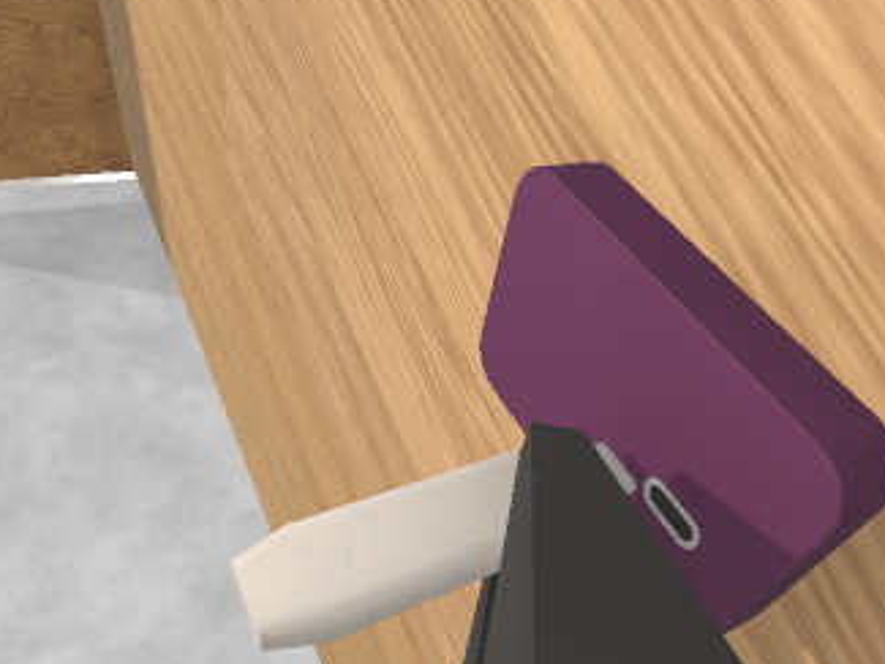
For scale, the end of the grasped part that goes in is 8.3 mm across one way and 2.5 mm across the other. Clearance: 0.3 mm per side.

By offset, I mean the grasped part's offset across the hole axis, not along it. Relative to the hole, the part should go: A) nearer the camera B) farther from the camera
A
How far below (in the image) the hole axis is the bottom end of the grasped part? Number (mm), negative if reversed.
-8
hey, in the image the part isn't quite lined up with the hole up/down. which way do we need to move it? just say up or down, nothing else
down
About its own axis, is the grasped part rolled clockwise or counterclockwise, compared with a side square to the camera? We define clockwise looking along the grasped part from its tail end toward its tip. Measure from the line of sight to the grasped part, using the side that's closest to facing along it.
Counterclockwise
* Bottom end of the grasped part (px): (617, 467)
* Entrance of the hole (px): (670, 512)
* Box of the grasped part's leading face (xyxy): [599, 442, 636, 492]
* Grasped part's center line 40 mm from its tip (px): (325, 576)
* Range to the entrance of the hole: 8.8 cm
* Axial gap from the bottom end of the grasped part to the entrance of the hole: 3 mm
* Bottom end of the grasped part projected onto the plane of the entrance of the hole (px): (635, 460)
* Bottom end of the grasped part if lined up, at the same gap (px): (652, 520)
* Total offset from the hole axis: 8 mm
